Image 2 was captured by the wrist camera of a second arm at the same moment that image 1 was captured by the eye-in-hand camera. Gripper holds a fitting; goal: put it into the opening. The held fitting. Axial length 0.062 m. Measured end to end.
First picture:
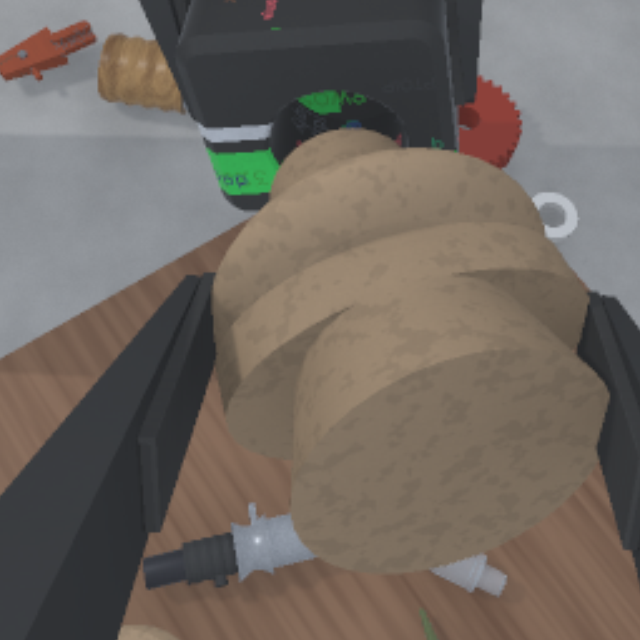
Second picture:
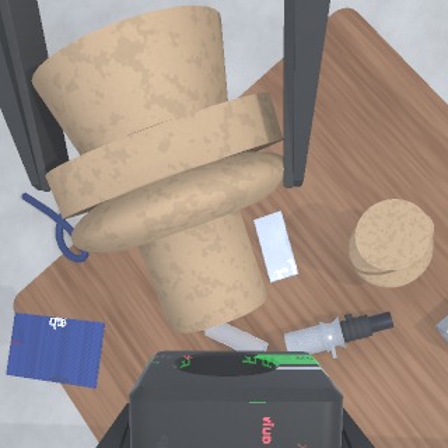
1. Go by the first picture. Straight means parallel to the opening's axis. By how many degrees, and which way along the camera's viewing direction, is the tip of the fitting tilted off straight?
9° away from the camera
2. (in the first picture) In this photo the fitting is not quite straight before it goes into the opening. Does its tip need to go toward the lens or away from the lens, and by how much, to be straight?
Toward the lens, 9°
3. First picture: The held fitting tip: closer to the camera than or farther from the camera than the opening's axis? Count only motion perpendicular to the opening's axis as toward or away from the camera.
Closer
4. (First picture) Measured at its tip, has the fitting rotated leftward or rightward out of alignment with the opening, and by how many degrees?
Leftward, 17°
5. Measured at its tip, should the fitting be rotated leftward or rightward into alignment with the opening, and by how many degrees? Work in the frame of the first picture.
Rightward, 17°
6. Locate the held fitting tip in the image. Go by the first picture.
(340, 186)
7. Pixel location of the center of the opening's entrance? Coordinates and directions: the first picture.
(339, 147)
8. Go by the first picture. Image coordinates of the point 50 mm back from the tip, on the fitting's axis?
(428, 397)
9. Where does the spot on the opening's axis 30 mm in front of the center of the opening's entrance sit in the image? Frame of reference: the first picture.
(325, 269)
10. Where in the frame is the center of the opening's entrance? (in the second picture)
(226, 363)
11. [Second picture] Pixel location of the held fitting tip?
(219, 313)
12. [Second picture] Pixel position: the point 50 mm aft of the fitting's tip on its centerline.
(147, 111)
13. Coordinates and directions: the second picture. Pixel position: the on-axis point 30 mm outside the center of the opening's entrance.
(226, 246)
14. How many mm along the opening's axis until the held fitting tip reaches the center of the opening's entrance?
13 mm
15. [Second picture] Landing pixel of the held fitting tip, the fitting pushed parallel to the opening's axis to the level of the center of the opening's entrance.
(219, 365)
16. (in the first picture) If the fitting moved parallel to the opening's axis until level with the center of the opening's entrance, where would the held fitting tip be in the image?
(346, 135)
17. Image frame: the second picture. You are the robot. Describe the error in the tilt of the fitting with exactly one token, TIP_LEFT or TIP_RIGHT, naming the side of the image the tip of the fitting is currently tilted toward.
TIP_RIGHT
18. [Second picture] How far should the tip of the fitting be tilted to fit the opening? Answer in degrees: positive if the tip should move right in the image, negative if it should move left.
-19°
